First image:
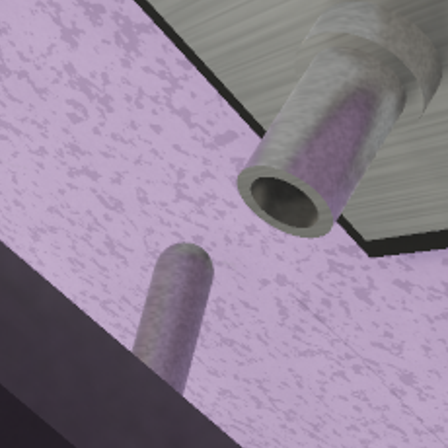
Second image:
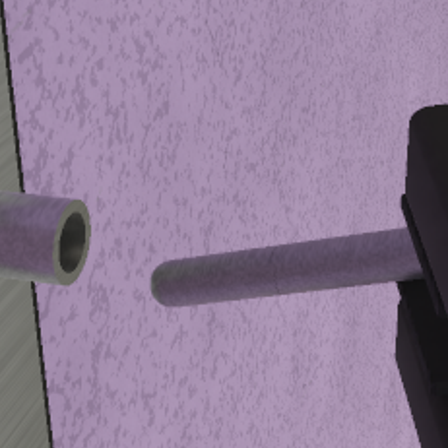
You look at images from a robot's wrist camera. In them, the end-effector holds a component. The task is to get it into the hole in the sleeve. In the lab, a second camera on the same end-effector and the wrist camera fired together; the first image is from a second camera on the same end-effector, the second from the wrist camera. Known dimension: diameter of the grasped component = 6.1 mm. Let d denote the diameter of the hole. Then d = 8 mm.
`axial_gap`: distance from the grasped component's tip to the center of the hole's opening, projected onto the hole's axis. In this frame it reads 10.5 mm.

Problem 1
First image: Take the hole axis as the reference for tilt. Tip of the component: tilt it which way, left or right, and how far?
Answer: 17.0° to the right
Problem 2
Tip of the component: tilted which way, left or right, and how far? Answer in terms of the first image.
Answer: 17.0° to the left
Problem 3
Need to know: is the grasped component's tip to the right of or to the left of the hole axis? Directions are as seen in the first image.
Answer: Left
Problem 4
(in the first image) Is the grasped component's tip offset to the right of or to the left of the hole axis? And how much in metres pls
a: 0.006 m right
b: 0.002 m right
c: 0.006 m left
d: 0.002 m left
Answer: c
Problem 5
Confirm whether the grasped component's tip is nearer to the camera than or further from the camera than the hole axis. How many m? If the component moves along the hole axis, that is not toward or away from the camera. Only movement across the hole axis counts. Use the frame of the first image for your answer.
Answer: Nearer, 0.001 m
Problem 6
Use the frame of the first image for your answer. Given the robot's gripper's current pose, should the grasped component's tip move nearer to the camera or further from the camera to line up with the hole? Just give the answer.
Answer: Further
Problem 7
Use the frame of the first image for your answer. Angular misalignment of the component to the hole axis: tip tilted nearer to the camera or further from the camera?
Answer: Nearer
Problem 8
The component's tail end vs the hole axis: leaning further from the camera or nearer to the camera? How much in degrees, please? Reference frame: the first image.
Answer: Further, 4.8°
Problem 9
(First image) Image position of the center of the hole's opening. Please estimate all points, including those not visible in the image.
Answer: (284, 202)
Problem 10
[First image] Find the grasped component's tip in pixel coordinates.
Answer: (191, 245)
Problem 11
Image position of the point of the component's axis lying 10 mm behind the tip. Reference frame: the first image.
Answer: (166, 337)
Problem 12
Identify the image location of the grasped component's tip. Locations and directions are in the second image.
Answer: (153, 286)
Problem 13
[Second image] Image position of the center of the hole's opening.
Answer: (72, 242)
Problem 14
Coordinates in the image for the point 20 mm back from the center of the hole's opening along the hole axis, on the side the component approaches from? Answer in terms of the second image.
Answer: (217, 260)
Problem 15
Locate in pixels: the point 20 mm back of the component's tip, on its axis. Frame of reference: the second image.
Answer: (290, 268)
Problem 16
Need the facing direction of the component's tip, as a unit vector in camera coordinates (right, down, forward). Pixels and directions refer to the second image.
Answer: [-0.88, 0.21, 0.43]
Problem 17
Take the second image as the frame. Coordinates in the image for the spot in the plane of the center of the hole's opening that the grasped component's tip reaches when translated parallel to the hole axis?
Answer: (80, 276)
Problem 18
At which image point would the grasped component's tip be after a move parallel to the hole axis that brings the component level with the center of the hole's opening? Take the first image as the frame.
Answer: (241, 167)
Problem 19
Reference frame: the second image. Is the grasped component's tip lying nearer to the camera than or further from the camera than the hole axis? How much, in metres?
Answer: Further, 0.004 m
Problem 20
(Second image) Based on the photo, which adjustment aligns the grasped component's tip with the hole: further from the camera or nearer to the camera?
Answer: Nearer
